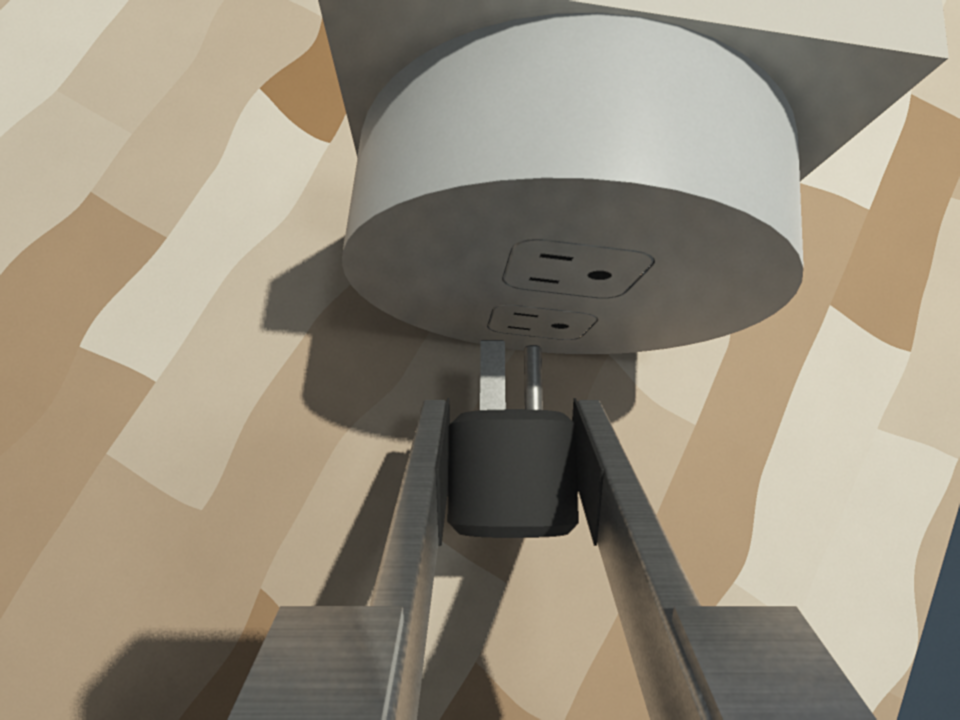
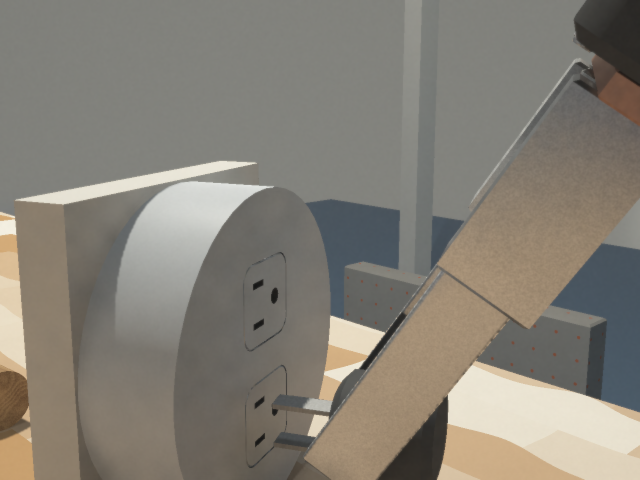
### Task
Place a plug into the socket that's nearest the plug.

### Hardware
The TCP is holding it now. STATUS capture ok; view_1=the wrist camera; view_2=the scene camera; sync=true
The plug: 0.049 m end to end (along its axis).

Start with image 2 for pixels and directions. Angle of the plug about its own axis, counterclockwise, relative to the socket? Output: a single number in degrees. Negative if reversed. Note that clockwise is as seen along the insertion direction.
5
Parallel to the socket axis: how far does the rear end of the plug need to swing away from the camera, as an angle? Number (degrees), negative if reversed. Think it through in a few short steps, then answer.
Tip at (281, 411)
30 mm back along its center line: (377, 425)
If it were straight, that would be at (375, 429)
The difference has a component of 2.3 px away from the camera
At about 0.99 px/mm, that's 2.3 / 0.99 = 2.3 mm
Its rear end leans asin(2.3 / 30) = 4° that way, so its tip points towards the camera
Answer: -4
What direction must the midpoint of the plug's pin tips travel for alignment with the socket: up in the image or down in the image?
down
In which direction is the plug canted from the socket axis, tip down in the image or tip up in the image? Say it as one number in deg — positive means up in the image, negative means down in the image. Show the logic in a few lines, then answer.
Tip at (281, 411)
30 mm back along its center line: (377, 425)
If it were straight, that would be at (375, 429)
The difference has a component of 4.4 px up in the image
At about 3.53 px/mm, that's 4.4 / 3.53 = 1.2 mm
Its rear end leans asin(1.2 / 30) = 2° that way, so its tip points down in the image
Answer: -2
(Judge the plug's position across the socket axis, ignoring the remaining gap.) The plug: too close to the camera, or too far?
Too close
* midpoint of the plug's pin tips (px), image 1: (511, 346)
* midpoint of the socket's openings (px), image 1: (540, 323)
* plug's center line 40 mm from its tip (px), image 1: (512, 498)
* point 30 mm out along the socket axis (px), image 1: (532, 427)
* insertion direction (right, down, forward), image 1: [0.09, -0.97, 0.21]
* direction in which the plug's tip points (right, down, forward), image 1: [0.00, -0.98, 0.21]
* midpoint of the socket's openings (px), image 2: (267, 414)
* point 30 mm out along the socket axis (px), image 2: (354, 431)
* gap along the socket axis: 9.4 mm
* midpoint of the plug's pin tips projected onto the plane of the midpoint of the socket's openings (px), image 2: (254, 406)
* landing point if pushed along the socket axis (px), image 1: (513, 313)
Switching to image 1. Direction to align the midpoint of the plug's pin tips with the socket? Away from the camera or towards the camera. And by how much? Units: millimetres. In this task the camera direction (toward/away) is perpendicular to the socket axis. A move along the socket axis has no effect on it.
away, 7.4 mm
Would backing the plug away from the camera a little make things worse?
No
